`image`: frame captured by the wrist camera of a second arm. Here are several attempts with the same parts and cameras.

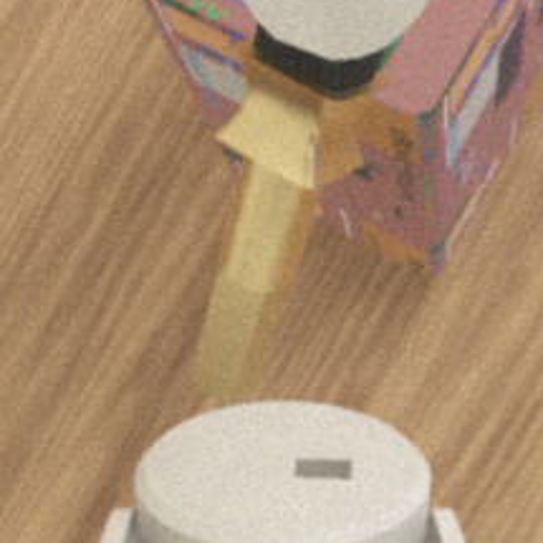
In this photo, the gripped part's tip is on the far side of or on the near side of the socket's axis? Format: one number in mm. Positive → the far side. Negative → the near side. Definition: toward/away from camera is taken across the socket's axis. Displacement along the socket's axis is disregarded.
+0.6
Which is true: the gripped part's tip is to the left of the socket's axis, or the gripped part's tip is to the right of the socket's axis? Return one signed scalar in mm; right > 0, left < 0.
-12.9
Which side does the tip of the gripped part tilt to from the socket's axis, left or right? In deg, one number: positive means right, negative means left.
-15
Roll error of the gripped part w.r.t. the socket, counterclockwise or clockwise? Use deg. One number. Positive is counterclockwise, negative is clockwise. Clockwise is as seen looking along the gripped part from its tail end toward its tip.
-29
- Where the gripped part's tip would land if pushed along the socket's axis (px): (225, 465)

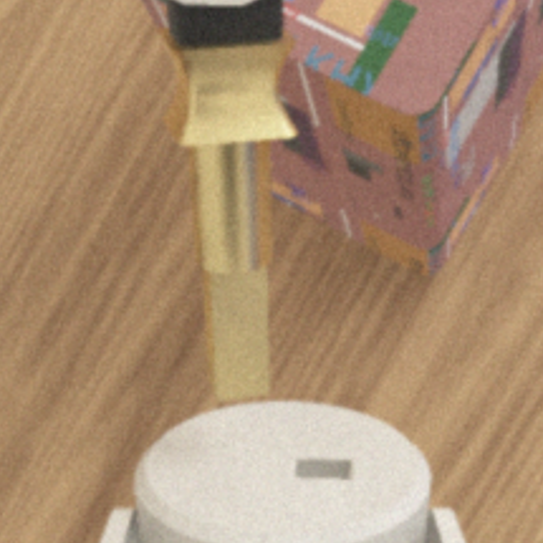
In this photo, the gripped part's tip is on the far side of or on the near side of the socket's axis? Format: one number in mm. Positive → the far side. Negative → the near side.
+1.0
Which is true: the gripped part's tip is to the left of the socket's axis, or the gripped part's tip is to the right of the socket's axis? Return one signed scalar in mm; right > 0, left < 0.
-10.9
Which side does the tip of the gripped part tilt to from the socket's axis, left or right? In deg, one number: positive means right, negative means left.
0
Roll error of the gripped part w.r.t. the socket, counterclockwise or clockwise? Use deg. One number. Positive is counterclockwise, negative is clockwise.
+19
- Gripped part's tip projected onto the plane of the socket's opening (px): (241, 463)

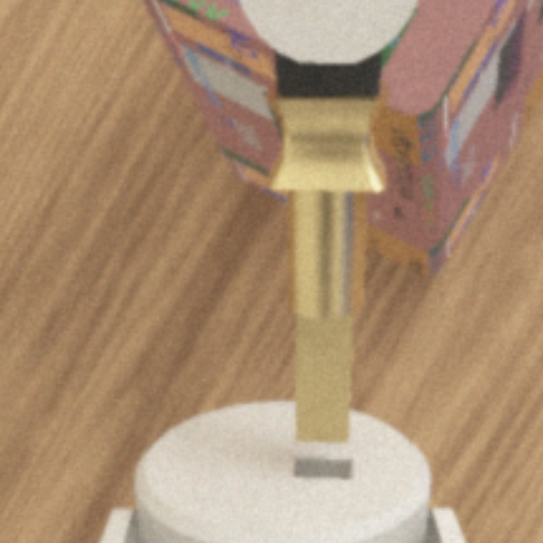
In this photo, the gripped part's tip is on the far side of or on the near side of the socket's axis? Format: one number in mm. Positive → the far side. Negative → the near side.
0.0
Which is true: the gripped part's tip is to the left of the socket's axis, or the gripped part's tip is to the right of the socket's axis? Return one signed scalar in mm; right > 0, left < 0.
0.0
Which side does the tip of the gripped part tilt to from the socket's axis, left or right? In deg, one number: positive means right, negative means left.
0
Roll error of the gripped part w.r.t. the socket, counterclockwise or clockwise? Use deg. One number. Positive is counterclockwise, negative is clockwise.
0
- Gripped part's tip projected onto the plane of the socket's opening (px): (322, 466)

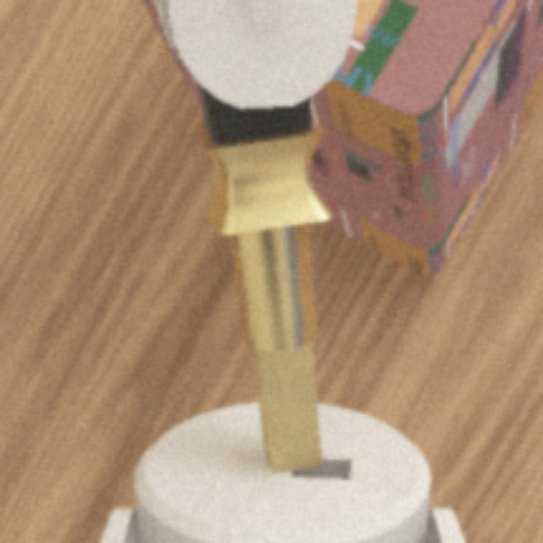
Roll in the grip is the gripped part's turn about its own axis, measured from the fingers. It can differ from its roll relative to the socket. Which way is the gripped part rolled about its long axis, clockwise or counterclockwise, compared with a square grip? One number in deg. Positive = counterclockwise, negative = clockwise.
0
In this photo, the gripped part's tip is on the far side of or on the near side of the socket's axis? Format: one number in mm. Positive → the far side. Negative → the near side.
+0.3
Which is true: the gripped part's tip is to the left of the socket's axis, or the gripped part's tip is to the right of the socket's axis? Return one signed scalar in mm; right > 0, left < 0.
-3.8
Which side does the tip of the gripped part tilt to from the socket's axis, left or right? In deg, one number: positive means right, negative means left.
+5
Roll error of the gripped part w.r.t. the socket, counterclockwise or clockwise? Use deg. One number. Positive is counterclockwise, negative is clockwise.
+16
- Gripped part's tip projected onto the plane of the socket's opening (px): (293, 465)

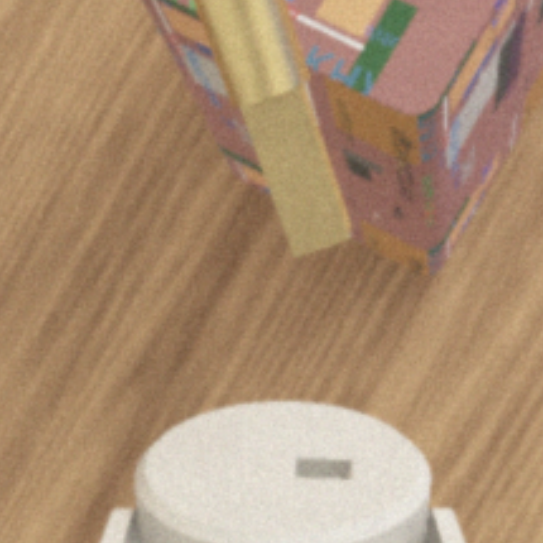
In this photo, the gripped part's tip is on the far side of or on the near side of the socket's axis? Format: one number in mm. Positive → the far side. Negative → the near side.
-1.4
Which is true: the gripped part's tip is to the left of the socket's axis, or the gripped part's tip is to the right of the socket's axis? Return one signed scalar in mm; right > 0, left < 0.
-0.3
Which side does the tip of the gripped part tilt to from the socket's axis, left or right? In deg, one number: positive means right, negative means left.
+20
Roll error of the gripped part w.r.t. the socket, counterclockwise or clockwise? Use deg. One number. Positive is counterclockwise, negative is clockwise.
-1
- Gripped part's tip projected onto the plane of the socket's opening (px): (320, 471)
